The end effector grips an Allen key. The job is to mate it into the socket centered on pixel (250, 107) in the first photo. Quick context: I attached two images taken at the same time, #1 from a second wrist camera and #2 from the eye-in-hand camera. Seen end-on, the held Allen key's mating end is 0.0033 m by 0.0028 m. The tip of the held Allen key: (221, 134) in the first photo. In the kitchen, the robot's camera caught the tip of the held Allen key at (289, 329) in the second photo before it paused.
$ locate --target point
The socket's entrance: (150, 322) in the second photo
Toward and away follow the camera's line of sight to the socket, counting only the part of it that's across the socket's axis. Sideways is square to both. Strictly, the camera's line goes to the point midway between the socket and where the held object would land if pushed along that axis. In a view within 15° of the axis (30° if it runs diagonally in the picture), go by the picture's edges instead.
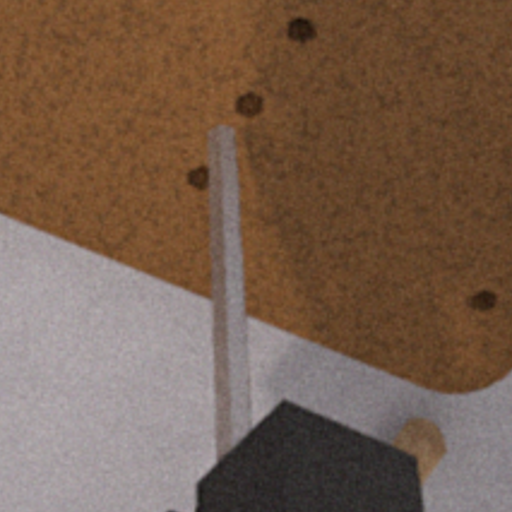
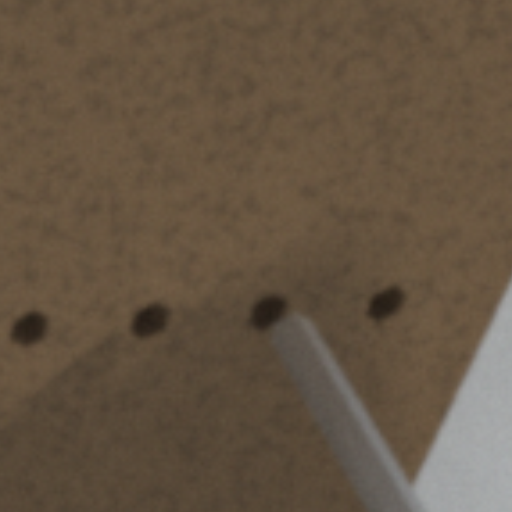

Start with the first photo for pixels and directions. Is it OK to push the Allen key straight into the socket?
No. Swing the Allen key's back end 8 degrees nearer to the camera, pivoting on its tip. Twist it 8 degrees clockwise, as seen from its back end. Move the Allen key 3.5 mm to the right and 7.4 mm further from the camera. Then slide it straight in.
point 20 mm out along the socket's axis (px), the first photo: (263, 216)
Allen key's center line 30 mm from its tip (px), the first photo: (232, 386)
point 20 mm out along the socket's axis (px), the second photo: (241, 434)
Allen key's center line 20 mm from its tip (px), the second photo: (371, 468)
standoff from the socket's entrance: 15.3 mm
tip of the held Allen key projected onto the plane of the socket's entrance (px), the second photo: (213, 248)
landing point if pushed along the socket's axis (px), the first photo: (215, 57)
